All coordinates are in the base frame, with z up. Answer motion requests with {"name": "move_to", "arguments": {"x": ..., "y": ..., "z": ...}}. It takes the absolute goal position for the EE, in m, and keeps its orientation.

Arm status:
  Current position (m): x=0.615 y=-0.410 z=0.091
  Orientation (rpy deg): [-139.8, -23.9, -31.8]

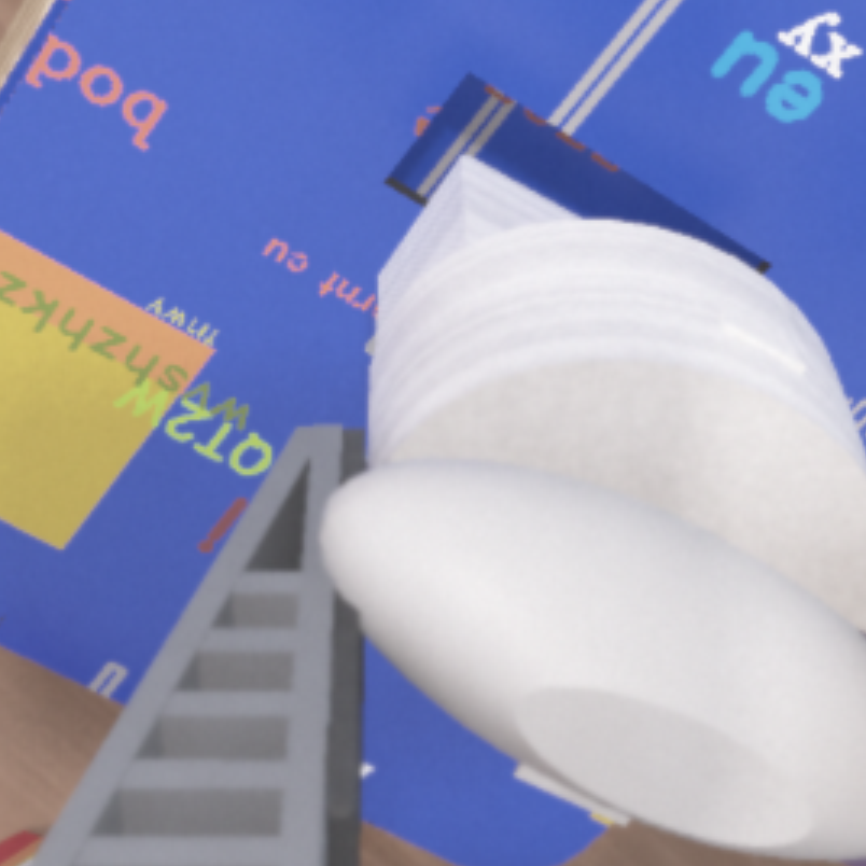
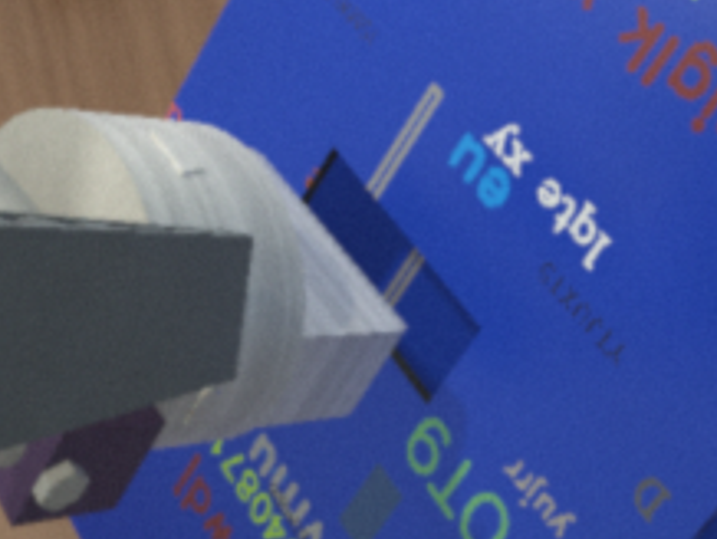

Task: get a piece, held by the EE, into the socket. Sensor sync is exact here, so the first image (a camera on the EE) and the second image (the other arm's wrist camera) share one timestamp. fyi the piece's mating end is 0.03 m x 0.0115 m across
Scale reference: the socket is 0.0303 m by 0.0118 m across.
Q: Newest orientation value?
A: [-139.8, -23.9, -31.8]
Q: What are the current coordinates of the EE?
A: x=0.615 y=-0.410 z=0.091
